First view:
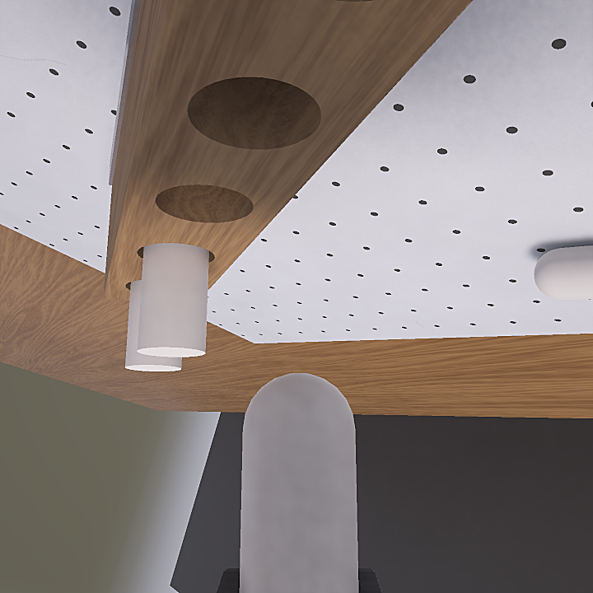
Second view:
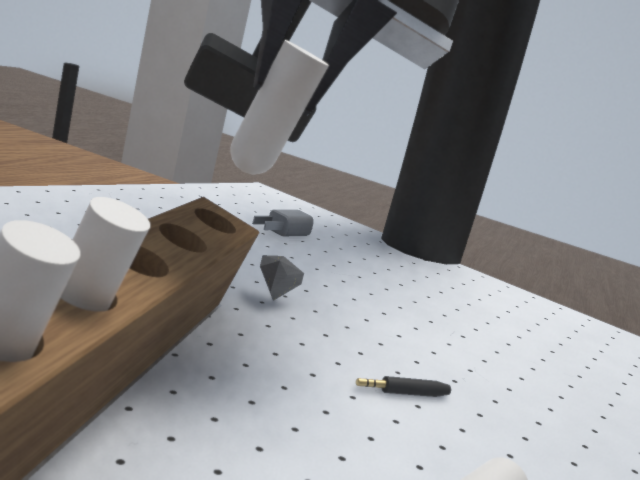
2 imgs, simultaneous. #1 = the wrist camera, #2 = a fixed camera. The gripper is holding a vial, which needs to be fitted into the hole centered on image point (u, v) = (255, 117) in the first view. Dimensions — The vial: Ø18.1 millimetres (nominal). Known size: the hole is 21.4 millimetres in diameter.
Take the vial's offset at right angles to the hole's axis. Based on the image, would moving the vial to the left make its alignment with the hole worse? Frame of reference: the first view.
No
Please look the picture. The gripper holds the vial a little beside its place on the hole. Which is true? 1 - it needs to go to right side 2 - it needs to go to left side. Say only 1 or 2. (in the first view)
2
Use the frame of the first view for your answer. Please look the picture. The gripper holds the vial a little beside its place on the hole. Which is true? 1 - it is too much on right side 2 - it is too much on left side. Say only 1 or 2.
1
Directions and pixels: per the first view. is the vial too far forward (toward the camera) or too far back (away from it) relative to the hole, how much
too far back, 11.2 mm
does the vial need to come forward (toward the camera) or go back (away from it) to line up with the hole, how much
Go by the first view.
forward, 11.2 mm
